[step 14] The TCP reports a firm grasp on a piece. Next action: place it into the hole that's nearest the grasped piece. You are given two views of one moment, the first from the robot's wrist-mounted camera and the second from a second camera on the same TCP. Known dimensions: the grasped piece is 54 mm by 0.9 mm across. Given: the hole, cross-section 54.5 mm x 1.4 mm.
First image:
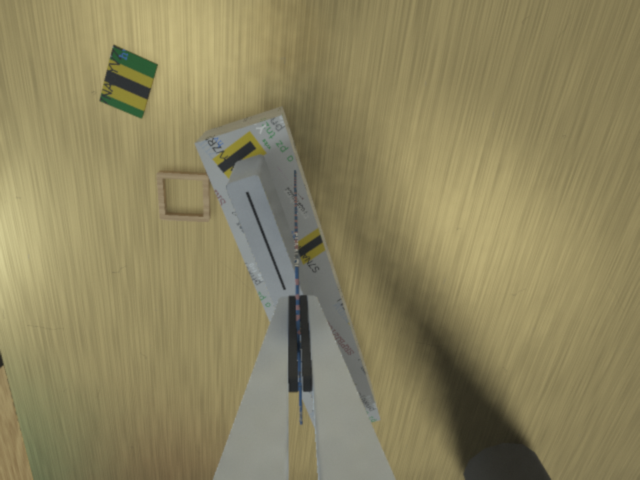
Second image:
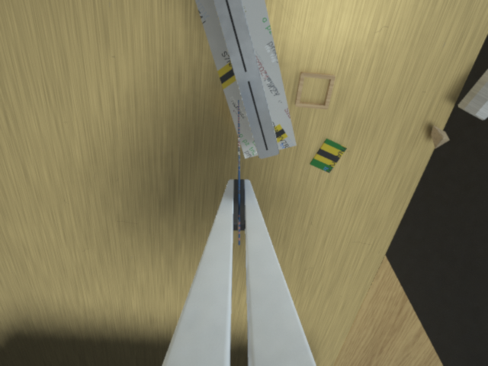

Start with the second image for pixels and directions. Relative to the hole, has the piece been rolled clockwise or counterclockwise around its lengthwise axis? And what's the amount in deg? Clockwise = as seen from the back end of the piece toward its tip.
16° clockwise
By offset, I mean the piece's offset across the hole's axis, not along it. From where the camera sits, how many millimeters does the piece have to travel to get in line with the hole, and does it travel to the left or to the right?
15.0 mm, to the right
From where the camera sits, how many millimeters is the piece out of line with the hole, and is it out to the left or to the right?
15.0 mm, to the left
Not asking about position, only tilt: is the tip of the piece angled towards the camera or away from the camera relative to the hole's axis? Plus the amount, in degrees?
1° away
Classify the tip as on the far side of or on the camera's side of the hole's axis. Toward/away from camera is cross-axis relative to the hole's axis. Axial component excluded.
far side
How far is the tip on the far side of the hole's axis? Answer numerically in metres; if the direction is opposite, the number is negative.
0.0105
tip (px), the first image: (296, 227)
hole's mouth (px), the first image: (266, 243)
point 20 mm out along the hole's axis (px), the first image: (265, 262)
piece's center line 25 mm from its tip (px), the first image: (297, 252)
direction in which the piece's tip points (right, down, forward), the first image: [-0.04, -0.43, 0.90]
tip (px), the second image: (238, 136)
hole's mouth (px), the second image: (258, 117)
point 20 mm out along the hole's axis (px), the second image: (259, 128)
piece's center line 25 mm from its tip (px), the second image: (238, 151)
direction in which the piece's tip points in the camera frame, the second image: [-0.01, -0.52, 0.86]
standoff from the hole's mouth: 0.0085 m
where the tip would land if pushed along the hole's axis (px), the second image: (238, 132)
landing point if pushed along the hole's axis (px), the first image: (296, 220)
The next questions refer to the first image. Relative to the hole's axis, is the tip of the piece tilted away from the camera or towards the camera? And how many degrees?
1° towards
